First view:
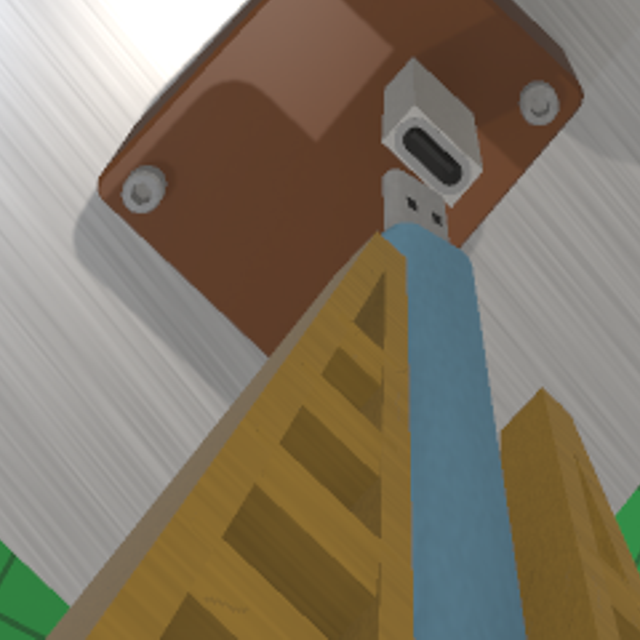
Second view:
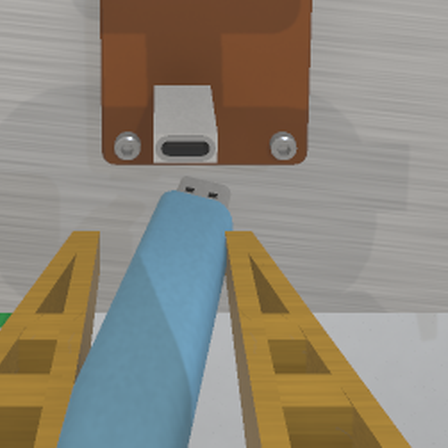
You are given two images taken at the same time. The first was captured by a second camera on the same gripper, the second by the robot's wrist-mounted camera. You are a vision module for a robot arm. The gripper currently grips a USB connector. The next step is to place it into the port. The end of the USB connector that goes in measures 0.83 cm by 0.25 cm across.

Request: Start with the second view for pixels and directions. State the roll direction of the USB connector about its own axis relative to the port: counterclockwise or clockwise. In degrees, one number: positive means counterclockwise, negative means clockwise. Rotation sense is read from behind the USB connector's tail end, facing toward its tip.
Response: 0
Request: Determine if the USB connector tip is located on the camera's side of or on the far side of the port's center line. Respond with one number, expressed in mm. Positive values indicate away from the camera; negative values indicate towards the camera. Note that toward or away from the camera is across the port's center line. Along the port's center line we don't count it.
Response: -0.2
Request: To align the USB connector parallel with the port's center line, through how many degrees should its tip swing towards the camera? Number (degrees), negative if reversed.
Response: 14
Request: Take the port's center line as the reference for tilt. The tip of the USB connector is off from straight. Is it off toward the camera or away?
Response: away
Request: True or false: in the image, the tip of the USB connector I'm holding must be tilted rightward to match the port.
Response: False
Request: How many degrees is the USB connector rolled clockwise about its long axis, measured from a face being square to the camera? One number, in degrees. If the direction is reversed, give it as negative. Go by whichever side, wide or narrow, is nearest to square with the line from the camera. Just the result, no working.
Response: -18
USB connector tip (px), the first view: (413, 187)
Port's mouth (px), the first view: (432, 156)
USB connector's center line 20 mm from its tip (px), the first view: (432, 426)
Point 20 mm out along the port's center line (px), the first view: (440, 286)
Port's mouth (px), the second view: (185, 148)
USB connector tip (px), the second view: (205, 187)
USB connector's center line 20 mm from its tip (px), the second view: (170, 292)
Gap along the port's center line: 8.4 mm
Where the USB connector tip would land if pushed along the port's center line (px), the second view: (201, 146)
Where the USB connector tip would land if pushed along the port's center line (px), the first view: (412, 142)
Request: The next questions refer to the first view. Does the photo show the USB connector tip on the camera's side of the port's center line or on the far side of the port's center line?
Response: Camera's side
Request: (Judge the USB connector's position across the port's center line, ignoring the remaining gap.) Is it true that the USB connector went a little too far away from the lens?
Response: No
